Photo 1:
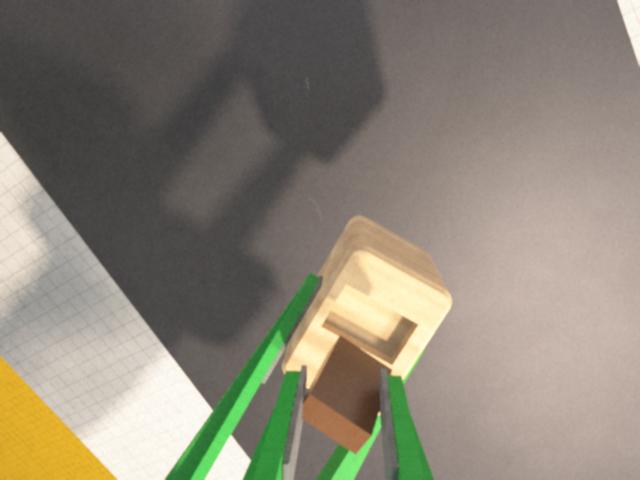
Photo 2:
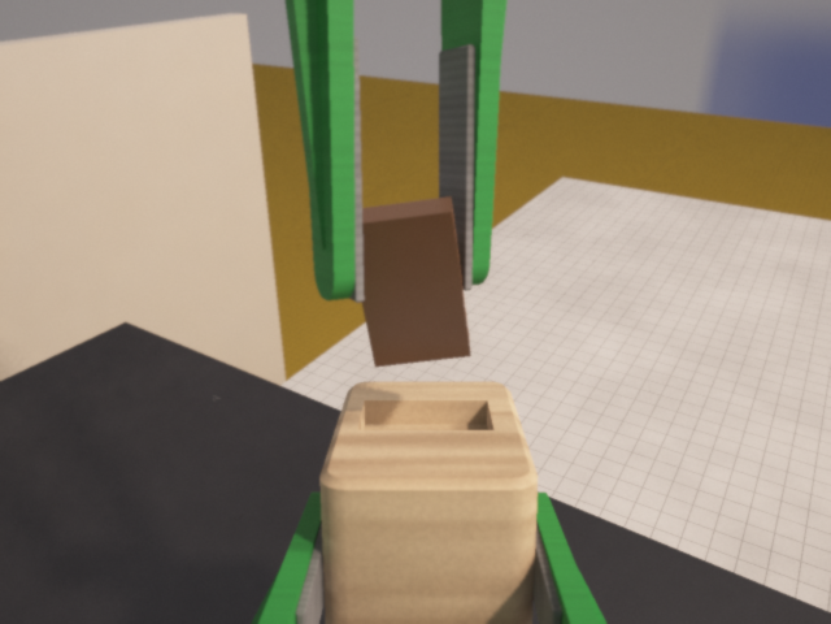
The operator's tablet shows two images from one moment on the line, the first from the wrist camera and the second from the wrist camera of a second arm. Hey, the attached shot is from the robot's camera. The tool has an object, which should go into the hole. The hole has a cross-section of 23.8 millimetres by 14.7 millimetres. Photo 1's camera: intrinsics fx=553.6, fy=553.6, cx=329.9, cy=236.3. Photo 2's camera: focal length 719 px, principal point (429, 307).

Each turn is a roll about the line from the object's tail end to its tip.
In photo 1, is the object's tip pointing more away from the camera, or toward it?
away

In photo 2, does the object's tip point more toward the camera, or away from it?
away

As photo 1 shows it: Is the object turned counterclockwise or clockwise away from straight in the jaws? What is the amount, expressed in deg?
clockwise, 28.1°
